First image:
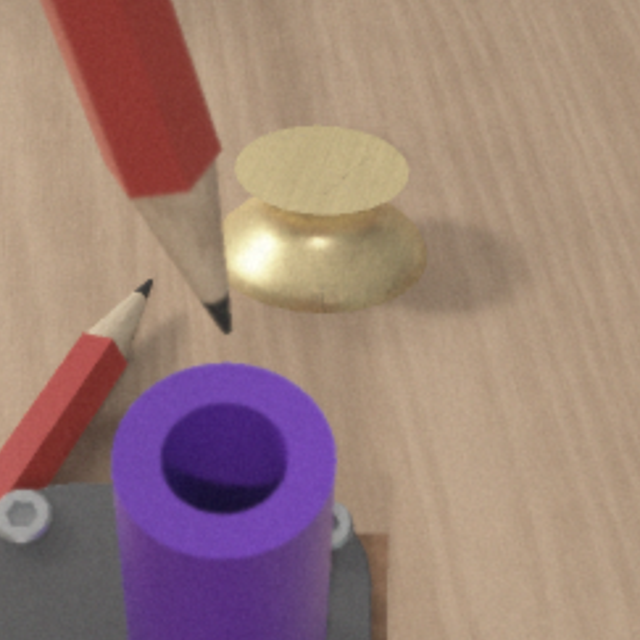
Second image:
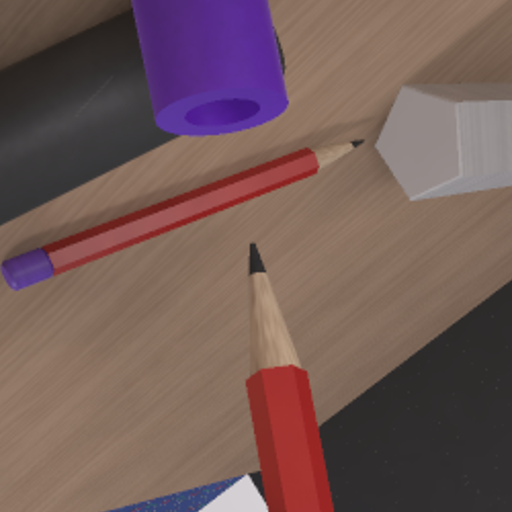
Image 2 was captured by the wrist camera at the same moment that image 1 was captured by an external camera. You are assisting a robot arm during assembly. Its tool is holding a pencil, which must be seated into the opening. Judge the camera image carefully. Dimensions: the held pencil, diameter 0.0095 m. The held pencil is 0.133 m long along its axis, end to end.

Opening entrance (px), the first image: (224, 457)
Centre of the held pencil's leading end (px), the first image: (227, 329)
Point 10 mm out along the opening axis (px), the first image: (223, 401)
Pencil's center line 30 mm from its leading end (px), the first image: (137, 86)
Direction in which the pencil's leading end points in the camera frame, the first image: [0.19, 0.66, 0.73]
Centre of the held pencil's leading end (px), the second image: (252, 244)
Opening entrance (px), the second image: (222, 112)
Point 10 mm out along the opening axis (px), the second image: (235, 175)
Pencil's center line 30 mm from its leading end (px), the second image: (285, 425)
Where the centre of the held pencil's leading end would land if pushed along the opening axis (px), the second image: (226, 112)
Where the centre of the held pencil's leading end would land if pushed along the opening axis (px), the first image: (228, 454)
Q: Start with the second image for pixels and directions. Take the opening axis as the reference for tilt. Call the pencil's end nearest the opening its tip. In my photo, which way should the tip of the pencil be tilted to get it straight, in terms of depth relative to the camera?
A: Toward the camera
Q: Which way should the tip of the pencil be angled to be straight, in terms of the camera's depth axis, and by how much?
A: Toward the camera, 14°
